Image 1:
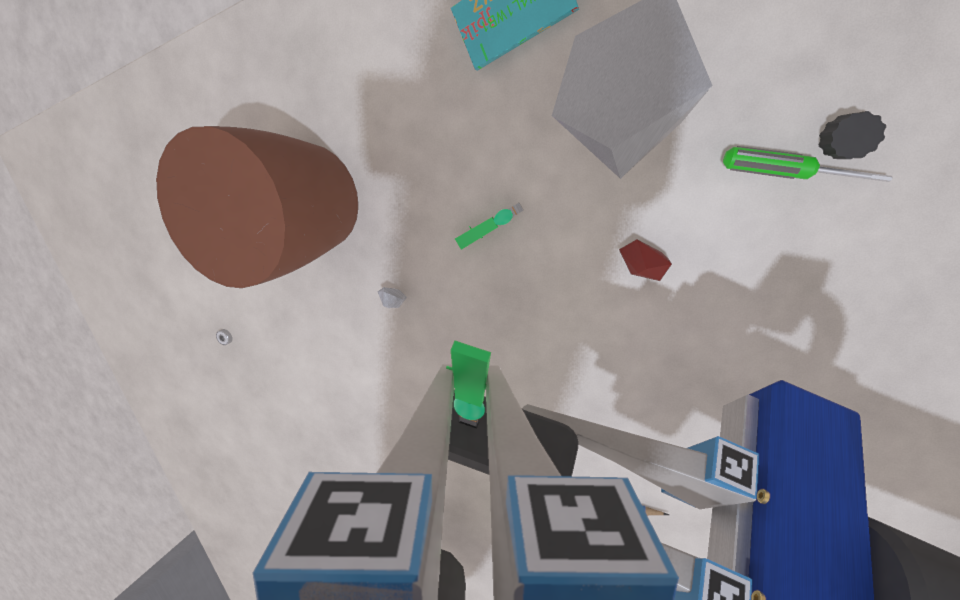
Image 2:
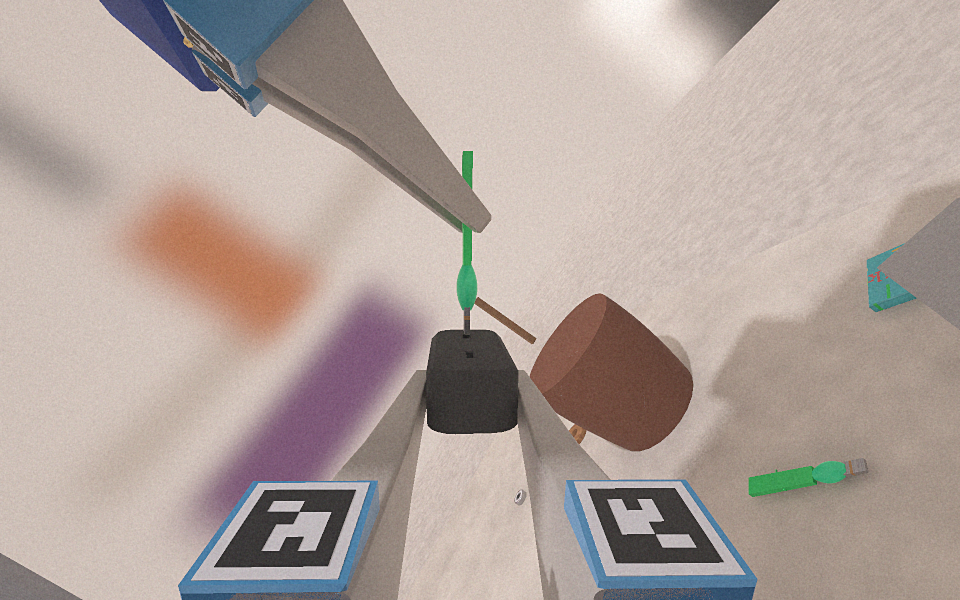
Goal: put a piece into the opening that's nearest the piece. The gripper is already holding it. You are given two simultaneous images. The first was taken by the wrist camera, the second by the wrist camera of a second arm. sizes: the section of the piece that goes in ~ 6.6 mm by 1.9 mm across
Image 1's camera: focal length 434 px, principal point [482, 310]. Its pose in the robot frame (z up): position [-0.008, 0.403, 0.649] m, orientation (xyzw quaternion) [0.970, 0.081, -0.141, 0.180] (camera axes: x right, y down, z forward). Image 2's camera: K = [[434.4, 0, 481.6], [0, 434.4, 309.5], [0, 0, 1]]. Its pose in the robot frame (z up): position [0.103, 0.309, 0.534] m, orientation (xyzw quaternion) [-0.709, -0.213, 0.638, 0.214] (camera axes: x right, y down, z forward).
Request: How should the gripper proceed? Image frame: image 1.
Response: It's lined up and straight, so slide it straight in.

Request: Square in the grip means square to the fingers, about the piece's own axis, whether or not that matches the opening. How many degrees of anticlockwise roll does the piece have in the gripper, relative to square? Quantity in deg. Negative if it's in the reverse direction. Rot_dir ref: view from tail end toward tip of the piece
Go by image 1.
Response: -19
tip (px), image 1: [468, 421]
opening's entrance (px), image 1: [468, 422]
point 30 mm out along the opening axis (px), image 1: [469, 393]
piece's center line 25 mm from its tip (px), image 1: [469, 397]
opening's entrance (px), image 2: [466, 336]
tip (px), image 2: [466, 333]
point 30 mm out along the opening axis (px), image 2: [466, 247]
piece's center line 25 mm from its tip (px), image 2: [466, 259]
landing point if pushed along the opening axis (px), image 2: [466, 336]
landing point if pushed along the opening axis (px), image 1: [468, 422]
